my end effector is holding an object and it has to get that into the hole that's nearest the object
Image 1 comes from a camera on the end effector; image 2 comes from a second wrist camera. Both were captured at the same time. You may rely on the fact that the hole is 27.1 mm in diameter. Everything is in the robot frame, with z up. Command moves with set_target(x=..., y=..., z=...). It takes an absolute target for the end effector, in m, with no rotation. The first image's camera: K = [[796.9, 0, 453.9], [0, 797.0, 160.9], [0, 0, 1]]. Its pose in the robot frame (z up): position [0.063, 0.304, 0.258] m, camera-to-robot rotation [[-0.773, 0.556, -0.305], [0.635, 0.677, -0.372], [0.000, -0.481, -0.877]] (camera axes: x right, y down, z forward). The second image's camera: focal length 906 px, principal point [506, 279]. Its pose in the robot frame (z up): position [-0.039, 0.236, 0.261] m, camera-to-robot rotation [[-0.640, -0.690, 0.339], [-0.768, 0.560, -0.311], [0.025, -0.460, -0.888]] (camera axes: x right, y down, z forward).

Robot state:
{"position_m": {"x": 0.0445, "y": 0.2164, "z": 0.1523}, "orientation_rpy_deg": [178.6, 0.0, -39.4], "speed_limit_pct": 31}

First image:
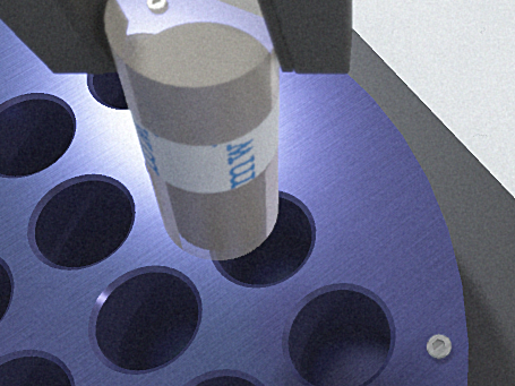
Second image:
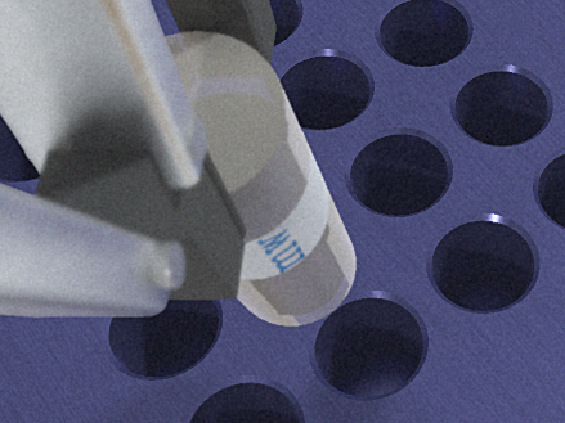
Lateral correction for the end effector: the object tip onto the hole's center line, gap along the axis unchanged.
set_target(x=0.0380, y=0.2079, z=0.1523)
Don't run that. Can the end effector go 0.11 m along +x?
set_target(x=0.1545, y=0.2164, z=0.1523)
